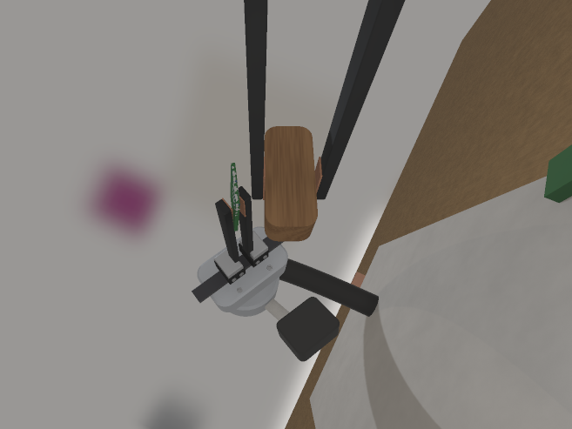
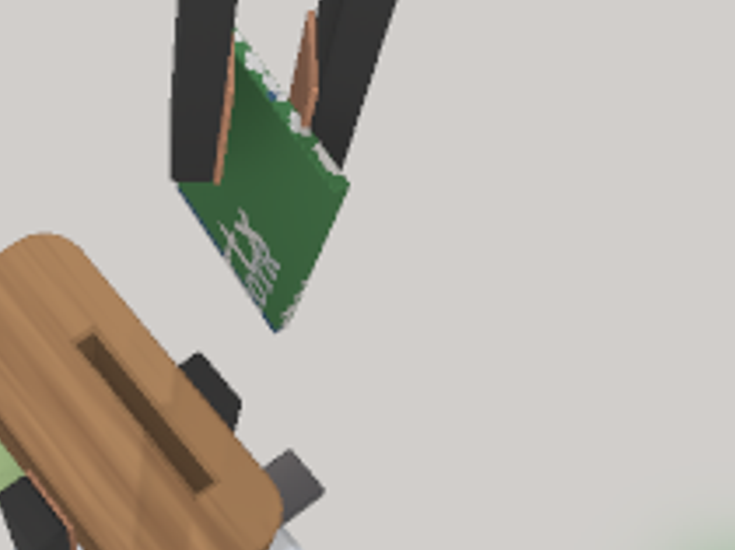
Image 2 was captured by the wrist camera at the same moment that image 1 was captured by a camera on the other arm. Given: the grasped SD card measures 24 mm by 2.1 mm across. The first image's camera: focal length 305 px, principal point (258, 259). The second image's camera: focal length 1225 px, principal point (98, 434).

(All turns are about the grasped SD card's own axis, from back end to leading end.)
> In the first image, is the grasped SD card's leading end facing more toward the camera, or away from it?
Toward
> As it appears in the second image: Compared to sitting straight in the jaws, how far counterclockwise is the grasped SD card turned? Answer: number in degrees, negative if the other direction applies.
+31
